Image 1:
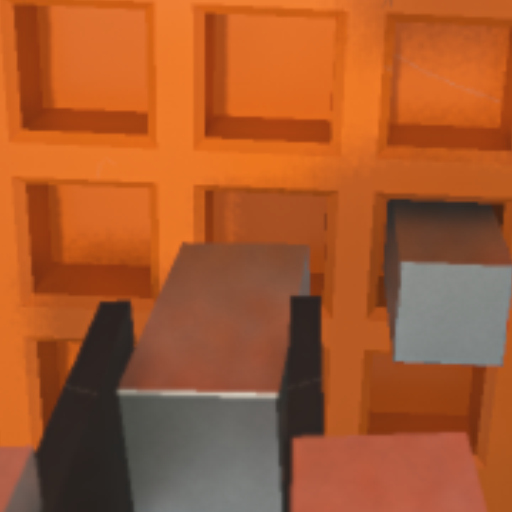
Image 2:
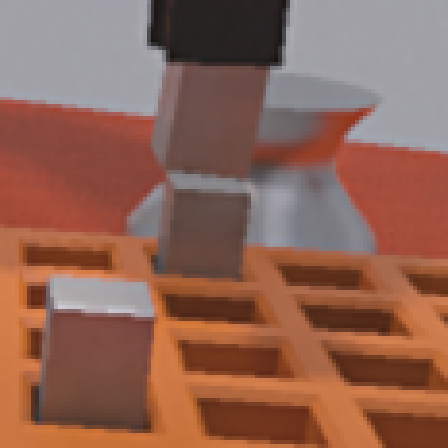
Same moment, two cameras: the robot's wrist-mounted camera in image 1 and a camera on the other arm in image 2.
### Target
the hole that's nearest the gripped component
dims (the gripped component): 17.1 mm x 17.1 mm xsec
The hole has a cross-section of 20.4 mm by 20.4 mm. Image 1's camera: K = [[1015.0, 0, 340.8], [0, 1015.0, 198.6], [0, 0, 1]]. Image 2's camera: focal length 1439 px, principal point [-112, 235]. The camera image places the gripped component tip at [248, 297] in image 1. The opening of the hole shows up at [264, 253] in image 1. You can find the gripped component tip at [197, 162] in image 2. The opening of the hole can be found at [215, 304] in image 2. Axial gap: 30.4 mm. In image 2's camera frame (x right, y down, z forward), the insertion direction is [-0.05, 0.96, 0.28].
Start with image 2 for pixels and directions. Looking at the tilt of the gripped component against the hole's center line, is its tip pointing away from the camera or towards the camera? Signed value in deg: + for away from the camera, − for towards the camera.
3
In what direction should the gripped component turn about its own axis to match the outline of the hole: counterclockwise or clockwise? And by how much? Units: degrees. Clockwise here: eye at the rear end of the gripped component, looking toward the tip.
Clockwise, 4°
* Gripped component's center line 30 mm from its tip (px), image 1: [209, 434]
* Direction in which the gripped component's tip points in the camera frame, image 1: [0.06, -0.42, 0.91]
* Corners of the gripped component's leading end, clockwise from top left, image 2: [150, 146], [230, 155], [247, 180], [163, 170]
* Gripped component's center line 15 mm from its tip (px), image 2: [211, 92]
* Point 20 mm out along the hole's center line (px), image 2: [227, 213]
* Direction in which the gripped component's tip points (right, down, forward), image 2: [-0.11, 0.93, 0.35]
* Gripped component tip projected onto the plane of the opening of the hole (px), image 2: [181, 302]
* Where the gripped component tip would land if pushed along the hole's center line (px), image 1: [263, 213]
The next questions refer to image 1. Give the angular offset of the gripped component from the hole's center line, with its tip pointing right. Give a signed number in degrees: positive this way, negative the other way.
3
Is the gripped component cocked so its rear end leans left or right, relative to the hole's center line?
Left
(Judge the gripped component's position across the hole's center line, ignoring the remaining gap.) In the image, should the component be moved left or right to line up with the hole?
Right
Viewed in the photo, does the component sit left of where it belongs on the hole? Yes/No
Yes
